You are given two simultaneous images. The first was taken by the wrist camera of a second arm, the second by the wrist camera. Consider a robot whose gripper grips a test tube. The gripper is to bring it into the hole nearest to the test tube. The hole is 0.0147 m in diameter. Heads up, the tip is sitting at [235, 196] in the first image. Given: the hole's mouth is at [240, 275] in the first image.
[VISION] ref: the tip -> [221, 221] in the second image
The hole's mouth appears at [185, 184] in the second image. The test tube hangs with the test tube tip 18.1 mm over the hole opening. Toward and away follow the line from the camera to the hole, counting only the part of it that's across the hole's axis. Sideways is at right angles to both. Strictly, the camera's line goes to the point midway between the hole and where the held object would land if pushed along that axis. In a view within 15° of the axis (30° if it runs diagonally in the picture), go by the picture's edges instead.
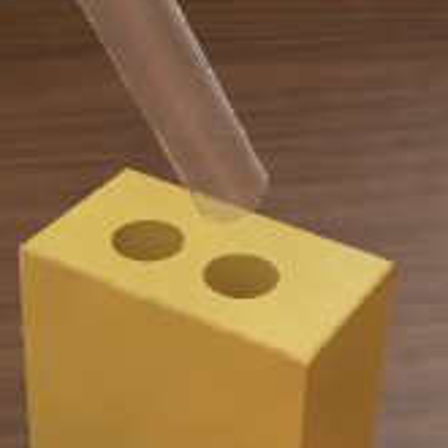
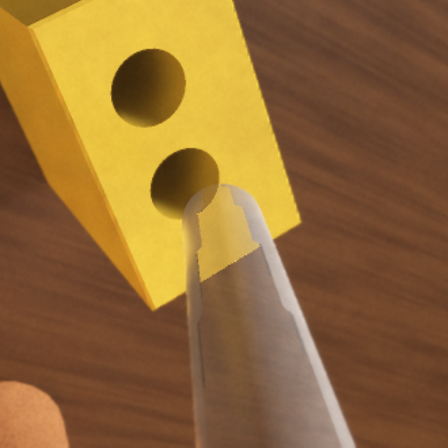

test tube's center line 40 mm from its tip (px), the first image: [141, 26]
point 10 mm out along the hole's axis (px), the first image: [242, 231]
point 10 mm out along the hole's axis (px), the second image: [209, 204]
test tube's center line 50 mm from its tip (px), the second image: [251, 352]
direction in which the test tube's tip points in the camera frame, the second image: [0.02, -0.19, 0.98]
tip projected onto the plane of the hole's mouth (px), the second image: [176, 183]
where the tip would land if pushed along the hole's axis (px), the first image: [231, 277]

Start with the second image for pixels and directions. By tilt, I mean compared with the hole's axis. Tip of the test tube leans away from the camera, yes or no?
Yes

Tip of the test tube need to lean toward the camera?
Yes

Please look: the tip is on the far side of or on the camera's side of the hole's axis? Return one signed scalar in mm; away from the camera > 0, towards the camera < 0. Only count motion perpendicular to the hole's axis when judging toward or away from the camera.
-1.7

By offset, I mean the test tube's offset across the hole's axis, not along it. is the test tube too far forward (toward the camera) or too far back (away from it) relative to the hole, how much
too far forward, 1.7 mm
